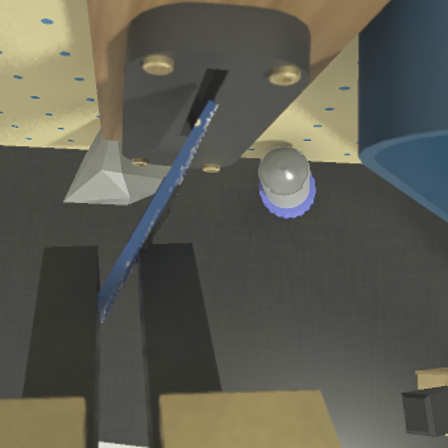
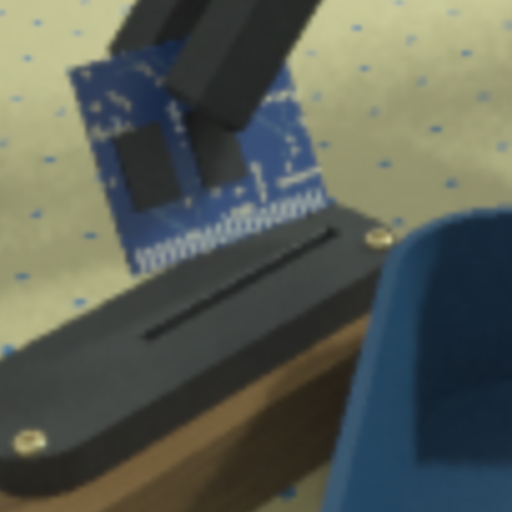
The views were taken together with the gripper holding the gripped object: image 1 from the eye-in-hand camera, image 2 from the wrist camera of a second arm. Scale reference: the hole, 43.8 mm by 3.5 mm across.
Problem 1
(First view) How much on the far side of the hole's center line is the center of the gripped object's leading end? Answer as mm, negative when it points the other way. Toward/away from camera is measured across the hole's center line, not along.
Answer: 0
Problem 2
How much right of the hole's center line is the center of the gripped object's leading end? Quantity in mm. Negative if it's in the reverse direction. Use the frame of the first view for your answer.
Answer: -1
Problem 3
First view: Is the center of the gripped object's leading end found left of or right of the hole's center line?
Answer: Left
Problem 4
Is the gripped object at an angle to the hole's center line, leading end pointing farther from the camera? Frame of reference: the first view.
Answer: Yes
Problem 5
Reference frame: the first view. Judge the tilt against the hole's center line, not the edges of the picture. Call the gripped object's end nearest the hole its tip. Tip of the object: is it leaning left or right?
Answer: Right.
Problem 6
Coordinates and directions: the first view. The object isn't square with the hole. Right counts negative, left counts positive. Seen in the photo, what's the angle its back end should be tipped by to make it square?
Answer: -24°
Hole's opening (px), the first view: [199, 110]
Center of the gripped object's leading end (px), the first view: [193, 147]
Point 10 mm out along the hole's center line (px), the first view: [196, 159]
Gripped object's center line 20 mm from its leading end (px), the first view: [144, 234]
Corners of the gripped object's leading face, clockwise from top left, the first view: [209, 99], [218, 104], [181, 181], [175, 178]
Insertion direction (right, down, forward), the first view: [0.08, -0.98, 0.19]
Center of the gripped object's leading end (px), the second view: [235, 241]
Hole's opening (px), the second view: [243, 281]
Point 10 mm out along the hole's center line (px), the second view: [235, 232]
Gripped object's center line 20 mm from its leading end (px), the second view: [201, 130]
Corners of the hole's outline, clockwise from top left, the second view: [137, 334], [329, 226], [342, 232], [149, 342]
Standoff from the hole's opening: 8 mm
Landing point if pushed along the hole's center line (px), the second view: [242, 279]
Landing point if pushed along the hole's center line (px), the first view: [195, 109]
